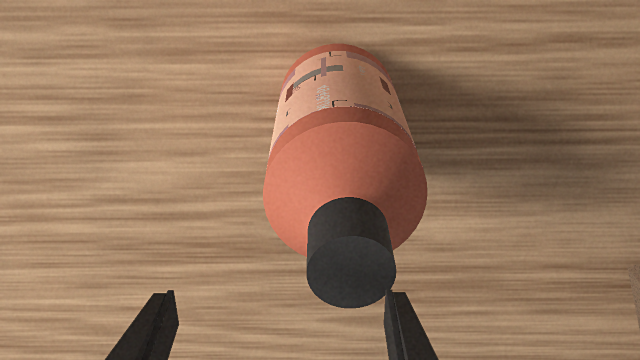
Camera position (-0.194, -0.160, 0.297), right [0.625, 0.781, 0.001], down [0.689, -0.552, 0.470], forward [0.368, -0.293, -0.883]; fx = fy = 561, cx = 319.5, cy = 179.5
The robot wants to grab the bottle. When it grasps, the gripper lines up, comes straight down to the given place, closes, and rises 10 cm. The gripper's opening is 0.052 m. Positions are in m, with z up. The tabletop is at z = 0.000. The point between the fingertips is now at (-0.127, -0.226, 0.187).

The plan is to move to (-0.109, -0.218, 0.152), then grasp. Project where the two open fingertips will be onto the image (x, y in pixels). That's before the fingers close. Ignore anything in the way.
(259, 252) and (424, 251)

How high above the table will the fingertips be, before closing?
0.152 m

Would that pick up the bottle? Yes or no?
Yes
